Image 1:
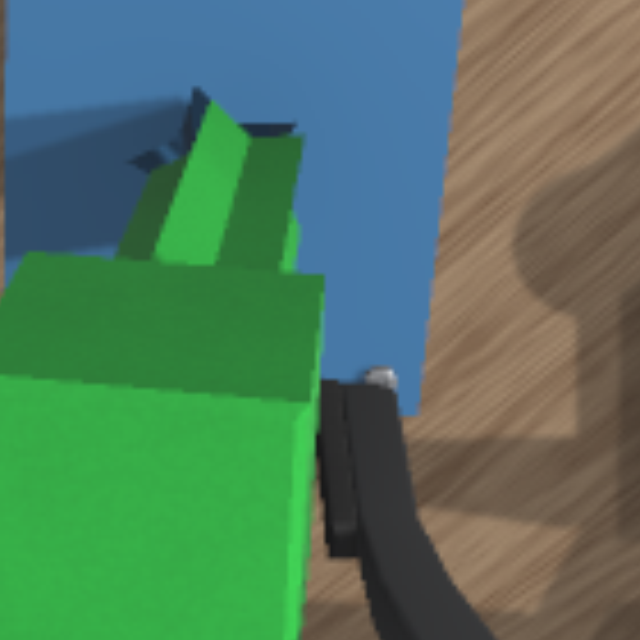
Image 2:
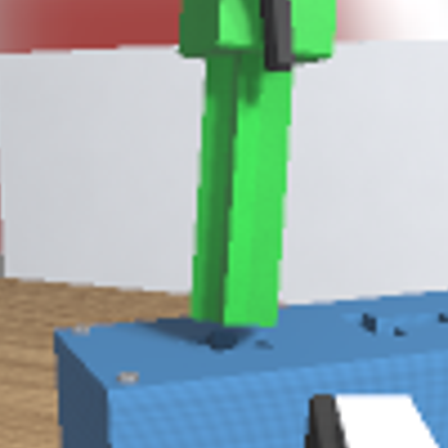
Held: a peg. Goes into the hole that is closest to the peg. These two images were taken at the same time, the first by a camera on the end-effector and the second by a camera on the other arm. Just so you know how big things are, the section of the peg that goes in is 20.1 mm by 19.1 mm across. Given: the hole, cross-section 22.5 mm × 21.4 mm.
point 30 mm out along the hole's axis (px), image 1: (212, 290)

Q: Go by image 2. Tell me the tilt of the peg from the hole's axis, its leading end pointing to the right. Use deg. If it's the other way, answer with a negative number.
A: -5
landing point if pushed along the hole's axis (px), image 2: (236, 341)
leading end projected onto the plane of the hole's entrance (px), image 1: (235, 160)

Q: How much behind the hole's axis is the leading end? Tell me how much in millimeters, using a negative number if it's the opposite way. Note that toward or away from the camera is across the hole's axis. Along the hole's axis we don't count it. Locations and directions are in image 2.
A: -1.6

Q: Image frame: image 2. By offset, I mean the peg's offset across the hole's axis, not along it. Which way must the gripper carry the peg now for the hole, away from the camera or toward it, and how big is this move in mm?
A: Away from the camera, 1.6 mm.
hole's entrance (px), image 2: (229, 340)
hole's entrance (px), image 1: (218, 166)

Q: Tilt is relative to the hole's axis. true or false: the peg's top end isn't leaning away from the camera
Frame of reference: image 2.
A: false

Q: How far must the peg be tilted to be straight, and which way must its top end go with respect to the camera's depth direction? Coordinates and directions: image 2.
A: 7 degrees, top end toward the camera
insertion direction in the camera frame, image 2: [0.04, 0.97, 0.25]
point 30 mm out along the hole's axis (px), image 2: (226, 209)
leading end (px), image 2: (236, 321)
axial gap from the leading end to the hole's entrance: 4.6 mm
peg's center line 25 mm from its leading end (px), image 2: (243, 211)
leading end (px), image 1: (234, 177)
